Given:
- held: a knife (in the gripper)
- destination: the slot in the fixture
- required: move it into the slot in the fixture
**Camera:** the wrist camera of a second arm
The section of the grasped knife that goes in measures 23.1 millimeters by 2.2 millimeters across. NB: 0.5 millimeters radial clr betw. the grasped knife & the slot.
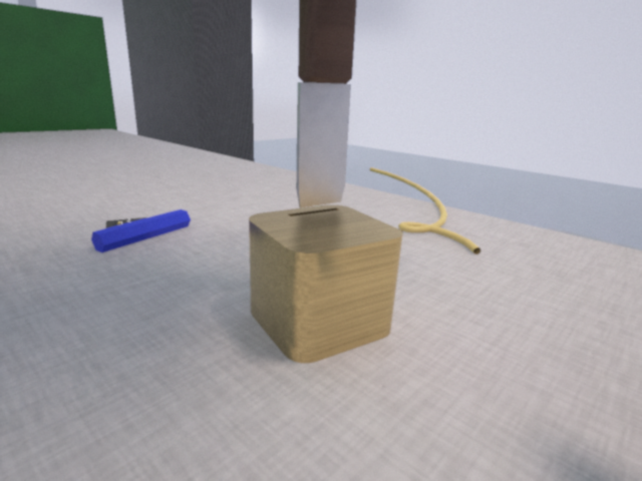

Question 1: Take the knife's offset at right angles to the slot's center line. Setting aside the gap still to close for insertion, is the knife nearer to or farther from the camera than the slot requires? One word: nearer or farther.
farther

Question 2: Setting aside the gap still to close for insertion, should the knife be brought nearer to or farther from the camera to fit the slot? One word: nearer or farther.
nearer

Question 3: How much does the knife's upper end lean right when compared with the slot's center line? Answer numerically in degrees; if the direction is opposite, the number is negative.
-1

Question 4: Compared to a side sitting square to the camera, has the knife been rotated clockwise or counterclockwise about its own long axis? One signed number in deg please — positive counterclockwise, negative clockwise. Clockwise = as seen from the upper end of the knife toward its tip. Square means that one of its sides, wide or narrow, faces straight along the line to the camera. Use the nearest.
+33
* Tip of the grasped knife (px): [320, 204]
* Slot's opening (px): [314, 212]
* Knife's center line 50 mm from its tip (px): [325, 78]
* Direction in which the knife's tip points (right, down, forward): [-0.03, 0.93, 0.37]
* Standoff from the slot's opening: 2.3 mm
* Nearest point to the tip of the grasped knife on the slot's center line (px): [314, 206]
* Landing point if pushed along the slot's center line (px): [320, 209]
